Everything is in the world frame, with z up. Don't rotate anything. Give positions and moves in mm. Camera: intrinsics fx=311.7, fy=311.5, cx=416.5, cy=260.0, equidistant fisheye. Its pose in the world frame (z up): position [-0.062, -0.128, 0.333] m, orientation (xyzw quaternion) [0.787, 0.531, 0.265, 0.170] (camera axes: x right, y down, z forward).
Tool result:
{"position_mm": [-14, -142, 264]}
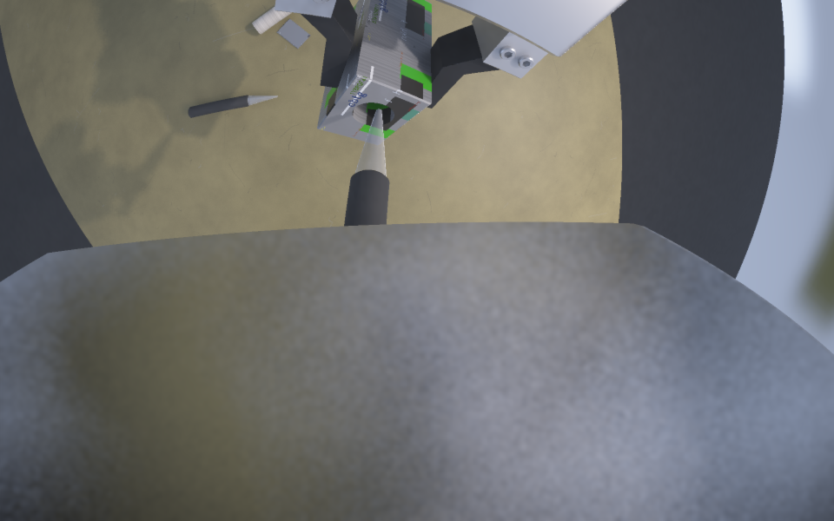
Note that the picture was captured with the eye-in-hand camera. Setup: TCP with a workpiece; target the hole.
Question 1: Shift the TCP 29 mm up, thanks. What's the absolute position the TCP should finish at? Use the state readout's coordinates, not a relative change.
[-14, -142, 293]
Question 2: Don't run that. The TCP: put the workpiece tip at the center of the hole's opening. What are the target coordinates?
[-12, -144, 256]
